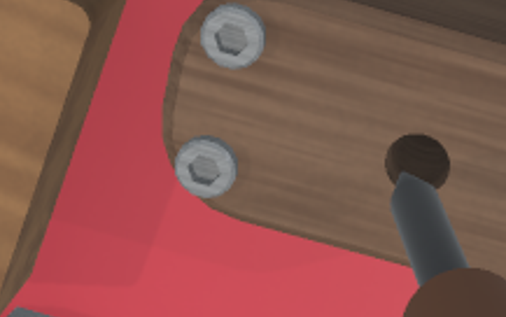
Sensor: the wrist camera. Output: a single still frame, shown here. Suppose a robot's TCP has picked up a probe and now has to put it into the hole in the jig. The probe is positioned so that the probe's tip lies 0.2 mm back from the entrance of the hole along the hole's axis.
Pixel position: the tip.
(403, 175)
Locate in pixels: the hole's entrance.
(417, 164)
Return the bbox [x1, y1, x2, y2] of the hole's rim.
[385, 133, 449, 194]
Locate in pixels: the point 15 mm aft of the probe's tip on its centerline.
(429, 240)
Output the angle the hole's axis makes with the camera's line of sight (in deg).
22
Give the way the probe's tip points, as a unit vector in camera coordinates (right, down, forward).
[-0.21, -0.44, 0.88]
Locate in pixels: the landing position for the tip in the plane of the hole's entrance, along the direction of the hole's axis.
(403, 174)
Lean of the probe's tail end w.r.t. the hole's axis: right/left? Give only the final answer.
Right
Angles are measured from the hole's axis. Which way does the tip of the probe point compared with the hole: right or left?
Left
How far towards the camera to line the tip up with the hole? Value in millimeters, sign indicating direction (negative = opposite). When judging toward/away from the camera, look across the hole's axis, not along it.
1
